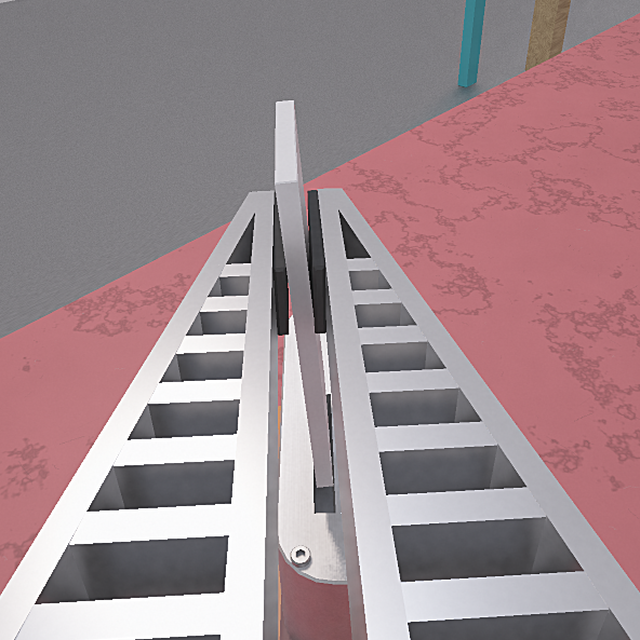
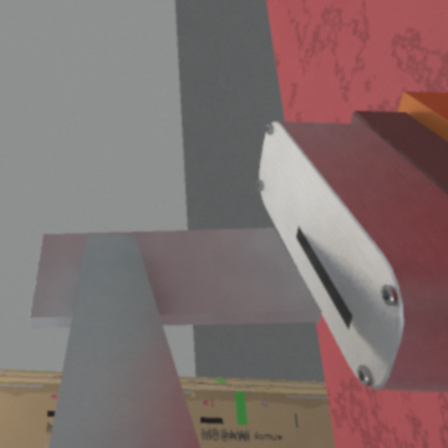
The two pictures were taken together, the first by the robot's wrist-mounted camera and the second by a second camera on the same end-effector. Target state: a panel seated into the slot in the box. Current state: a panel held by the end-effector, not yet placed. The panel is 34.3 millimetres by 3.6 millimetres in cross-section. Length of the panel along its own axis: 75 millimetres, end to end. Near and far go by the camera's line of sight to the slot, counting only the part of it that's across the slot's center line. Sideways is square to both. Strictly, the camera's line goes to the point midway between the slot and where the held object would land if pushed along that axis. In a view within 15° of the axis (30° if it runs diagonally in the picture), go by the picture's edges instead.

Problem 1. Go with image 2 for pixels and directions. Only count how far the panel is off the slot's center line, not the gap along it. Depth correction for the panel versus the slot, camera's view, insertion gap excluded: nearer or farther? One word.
nearer
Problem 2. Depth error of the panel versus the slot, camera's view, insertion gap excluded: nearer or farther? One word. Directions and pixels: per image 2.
farther
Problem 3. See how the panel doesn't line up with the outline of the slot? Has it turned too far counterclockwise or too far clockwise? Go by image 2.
counterclockwise
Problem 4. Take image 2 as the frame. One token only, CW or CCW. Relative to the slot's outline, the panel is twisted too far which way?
CCW
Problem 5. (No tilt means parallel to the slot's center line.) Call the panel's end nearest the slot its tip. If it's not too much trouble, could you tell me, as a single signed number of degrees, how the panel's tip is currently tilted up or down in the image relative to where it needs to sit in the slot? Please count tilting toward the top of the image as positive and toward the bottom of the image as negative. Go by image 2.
+3°
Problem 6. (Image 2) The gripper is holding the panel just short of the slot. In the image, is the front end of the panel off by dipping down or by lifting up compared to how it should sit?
up
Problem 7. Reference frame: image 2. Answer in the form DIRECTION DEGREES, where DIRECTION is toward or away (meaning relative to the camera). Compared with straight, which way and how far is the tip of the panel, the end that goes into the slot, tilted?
toward 2
